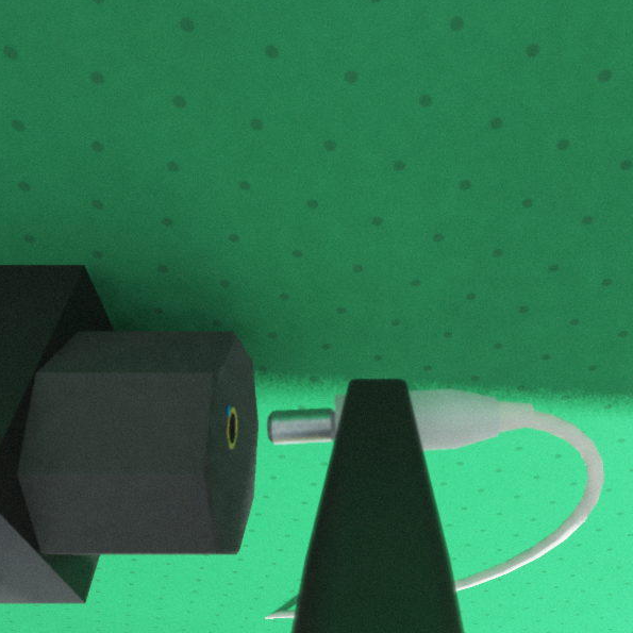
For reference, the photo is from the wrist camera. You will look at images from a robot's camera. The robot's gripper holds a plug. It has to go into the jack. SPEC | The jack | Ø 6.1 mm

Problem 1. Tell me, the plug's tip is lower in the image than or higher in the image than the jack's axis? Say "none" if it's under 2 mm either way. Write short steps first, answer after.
Tip at (268, 427), jack at (232, 428)
Gap along the axis ≈ 10.6 mm
Pushed straight in, it lands at (203, 427)
Its miss has a component of 0.4 px toward the top of the picture
Scale that way ≈ 5.64 px/mm
Offset = 0.4 / 5.64 = 0.1 mm
Final answer: none
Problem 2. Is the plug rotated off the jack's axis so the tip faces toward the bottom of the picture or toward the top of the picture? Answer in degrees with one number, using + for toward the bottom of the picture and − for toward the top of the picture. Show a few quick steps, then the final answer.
Tip at (268, 427)
30 mm back along its center line: (452, 418)
If it were straight, that would be at (453, 427)
The difference has a component of 9.0 px toward the top of the picture
At about 6.16 px/mm, that's 9.0 / 6.16 = 1.5 mm
Its rear end leans asin(1.5 / 30) = 3° that way, so its tip points toward the bottom of the picture
Final answer: 3
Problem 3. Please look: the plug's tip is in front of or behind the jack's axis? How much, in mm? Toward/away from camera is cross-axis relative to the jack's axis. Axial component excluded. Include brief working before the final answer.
Tip at (268, 427), jack at (232, 428)
Gap along the axis ≈ 10.6 mm
Pushed straight in, it lands at (203, 427)
Its miss has a component of 28.6 px toward the viewer
Scale that way ≈ 1.39 px/mm
Offset = 28.6 / 1.39 = 20.6 mm
Final answer: in front, 20.6 mm
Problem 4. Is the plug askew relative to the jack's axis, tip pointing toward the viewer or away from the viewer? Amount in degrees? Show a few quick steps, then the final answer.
Tip at (268, 427)
30 mm back along its center line: (452, 418)
If it were straight, that would be at (453, 427)
The difference has a component of 0.7 px away from the viewer
At about 0.72 px/mm, that's 0.7 / 0.72 = 1.0 mm
Its rear end leans asin(1.0 / 30) = 2° that way, so its tip points toward the viewer
Final answer: toward, 2°
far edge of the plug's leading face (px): (270, 427)
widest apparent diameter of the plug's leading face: 24 px
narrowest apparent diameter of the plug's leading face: 3 px
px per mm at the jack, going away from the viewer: 1.2
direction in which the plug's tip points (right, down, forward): [-1.00, 0.04, -0.04]
